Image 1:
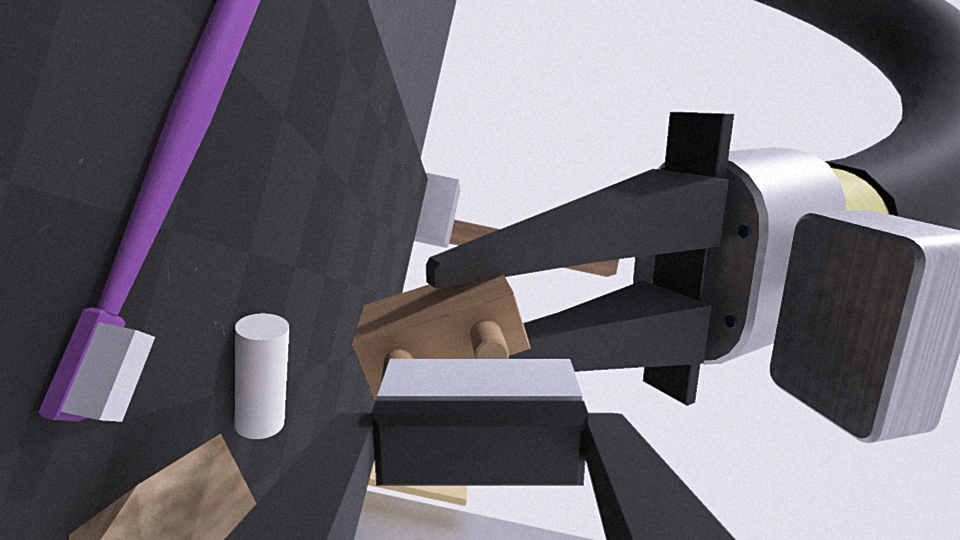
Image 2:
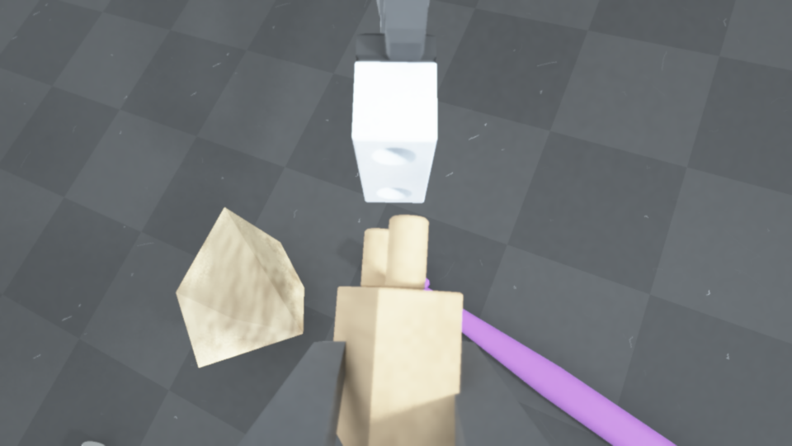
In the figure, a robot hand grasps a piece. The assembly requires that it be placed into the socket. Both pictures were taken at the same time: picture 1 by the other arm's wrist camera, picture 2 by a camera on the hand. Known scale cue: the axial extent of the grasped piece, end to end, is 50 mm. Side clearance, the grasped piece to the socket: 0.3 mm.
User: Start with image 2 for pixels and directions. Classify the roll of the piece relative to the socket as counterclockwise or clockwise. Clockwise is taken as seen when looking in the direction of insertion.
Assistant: Clockwise

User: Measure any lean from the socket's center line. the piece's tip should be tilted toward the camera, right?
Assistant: no

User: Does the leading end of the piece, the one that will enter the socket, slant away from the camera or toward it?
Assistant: toward

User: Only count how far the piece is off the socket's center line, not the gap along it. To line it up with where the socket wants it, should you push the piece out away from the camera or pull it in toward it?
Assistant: Pull in

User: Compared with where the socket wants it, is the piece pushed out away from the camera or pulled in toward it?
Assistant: Pushed out

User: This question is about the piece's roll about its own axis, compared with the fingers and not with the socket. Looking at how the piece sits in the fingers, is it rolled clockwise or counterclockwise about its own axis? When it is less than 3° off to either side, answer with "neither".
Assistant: Clockwise

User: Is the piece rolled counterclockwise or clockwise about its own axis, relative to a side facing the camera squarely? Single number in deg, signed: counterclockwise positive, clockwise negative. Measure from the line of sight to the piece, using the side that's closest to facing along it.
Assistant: -16

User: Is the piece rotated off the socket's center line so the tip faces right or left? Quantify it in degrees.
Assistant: Right, 3°

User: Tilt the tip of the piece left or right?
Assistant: Left
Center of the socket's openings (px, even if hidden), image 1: (480, 390)
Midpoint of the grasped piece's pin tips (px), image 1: (445, 371)
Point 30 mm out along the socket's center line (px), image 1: (480, 335)
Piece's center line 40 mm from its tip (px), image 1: (439, 316)
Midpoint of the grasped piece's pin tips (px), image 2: (393, 224)
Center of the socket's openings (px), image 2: (394, 177)
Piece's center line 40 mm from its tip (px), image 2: (382, 399)
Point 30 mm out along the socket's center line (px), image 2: (392, 311)
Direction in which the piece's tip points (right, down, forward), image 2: [0.06, -0.99, 0.15]
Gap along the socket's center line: 9.1 mm
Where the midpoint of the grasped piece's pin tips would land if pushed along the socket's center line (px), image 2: (394, 188)
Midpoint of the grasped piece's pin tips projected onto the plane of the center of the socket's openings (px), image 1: (442, 390)
